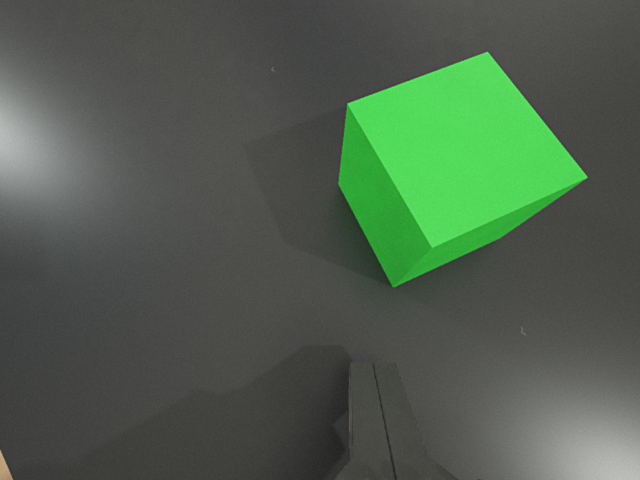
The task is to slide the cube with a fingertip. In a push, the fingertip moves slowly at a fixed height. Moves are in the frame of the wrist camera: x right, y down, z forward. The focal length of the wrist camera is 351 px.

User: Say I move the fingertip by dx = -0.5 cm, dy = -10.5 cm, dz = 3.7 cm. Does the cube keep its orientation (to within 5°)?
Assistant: No

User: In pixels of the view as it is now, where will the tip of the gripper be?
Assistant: [350, 135]

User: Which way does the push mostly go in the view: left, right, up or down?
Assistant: up

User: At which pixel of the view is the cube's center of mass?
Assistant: [435, 181]

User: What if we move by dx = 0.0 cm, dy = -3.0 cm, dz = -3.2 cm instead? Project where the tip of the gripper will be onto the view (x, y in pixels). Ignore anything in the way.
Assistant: [387, 321]

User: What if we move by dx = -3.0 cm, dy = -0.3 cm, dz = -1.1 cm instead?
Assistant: [289, 385]

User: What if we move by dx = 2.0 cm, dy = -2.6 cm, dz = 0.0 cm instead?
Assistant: [422, 314]

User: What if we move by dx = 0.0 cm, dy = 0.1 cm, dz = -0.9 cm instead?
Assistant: [374, 394]
